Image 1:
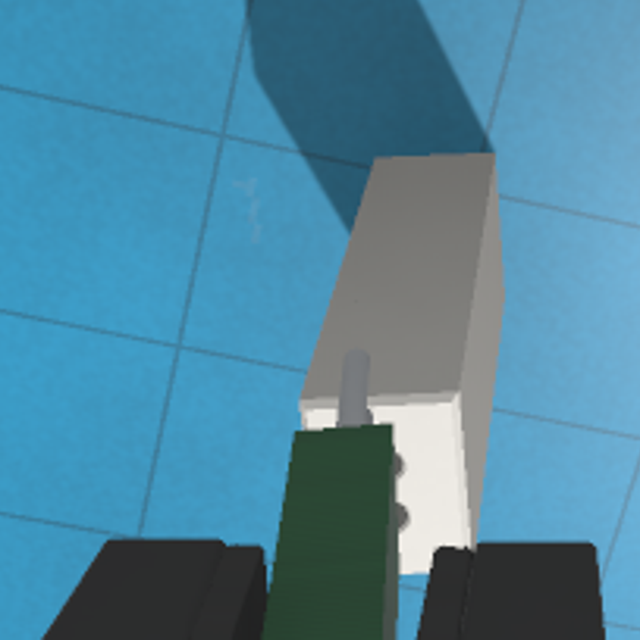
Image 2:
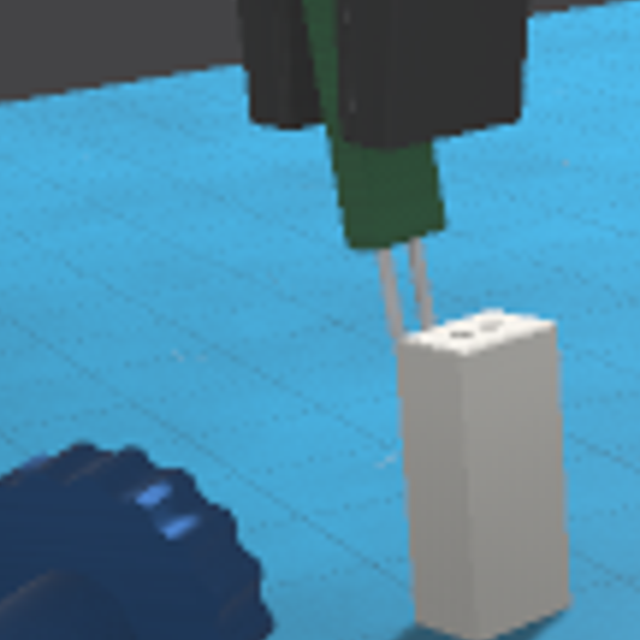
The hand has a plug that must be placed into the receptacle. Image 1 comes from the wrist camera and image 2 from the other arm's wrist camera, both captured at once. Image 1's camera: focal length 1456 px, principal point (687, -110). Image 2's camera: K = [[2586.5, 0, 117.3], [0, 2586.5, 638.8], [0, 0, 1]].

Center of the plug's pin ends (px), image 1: (358, 388)
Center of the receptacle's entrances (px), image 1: (387, 492)
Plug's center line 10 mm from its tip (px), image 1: (346, 515)
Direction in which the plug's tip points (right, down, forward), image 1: [-0.16, -0.27, 0.95]
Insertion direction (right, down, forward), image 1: [-0.05, -0.31, 0.95]
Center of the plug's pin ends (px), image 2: (413, 334)
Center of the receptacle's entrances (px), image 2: (475, 329)
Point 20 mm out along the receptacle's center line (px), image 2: (462, 111)
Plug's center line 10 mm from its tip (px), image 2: (394, 224)
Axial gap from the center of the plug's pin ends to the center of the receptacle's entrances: 1.6 mm
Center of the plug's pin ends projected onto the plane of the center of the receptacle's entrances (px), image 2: (414, 351)
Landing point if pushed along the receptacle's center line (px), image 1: (363, 370)

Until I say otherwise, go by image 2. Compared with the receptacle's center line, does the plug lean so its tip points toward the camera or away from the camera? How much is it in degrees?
Toward, 3.3°

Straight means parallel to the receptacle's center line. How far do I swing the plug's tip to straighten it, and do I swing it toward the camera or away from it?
3.3°, away from the camera

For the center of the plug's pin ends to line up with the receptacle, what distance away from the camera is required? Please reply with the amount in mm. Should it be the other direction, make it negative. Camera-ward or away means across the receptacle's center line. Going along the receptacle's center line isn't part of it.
5.8

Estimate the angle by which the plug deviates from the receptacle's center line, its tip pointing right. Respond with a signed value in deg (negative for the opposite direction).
5.6
